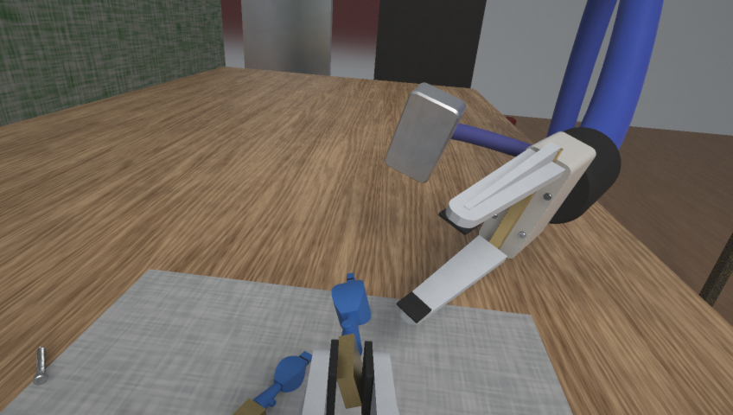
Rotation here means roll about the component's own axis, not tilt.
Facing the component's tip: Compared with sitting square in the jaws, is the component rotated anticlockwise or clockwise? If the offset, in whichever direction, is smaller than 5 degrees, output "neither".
clockwise
